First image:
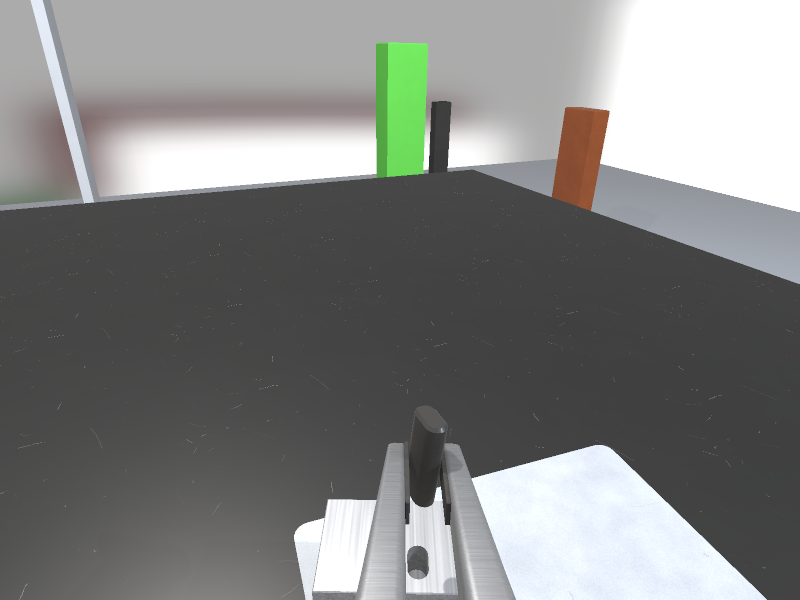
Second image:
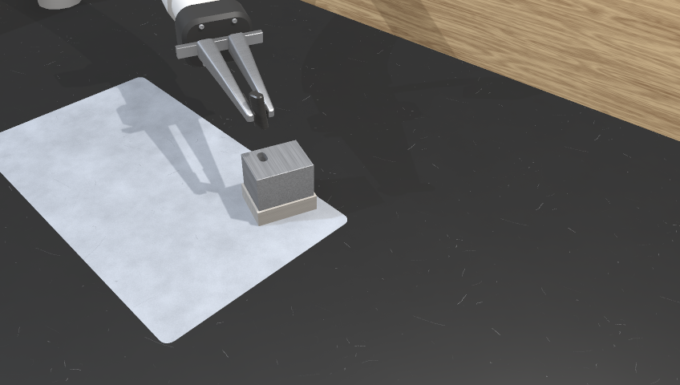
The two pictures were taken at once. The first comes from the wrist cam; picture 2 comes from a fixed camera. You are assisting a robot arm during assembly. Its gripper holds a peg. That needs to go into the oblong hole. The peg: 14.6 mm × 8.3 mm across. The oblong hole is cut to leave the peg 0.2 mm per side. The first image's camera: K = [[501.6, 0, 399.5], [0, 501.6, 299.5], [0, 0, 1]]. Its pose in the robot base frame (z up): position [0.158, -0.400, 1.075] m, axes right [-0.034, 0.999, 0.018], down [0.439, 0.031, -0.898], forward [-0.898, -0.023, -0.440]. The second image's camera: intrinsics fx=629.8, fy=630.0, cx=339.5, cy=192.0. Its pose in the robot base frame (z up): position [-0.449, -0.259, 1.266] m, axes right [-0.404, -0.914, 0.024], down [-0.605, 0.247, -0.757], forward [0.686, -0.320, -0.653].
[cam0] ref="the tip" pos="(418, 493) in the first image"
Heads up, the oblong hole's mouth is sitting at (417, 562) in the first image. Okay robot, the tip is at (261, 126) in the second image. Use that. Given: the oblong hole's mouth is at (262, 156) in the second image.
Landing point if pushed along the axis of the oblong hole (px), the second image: (263, 157)
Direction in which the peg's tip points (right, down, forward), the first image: [-0.10, 0.89, 0.44]
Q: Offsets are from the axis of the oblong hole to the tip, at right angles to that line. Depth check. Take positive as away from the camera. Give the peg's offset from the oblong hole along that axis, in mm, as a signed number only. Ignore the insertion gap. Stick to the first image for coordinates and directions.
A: +1
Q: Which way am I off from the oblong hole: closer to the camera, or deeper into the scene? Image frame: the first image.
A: Deeper into the scene.
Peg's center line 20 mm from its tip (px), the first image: (425, 453)
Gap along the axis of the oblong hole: 36 mm
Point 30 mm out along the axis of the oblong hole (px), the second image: (260, 131)
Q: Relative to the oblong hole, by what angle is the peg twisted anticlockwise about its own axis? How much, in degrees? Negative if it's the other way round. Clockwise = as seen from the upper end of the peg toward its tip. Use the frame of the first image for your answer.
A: +27
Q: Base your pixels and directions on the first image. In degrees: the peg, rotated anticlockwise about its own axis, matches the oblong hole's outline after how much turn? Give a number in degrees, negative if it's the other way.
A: -27
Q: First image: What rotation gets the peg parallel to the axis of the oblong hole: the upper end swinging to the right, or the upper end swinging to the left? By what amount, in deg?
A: 5° left
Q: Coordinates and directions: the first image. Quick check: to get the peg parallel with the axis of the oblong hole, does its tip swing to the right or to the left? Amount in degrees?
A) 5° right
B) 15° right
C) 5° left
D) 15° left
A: A
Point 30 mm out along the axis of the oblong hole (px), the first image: (420, 508)
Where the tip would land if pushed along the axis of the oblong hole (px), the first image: (415, 558)
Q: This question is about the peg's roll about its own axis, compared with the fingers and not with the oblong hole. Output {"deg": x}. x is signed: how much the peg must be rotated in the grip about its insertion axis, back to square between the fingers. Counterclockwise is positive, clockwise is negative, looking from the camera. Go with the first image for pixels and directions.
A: {"deg": -27}
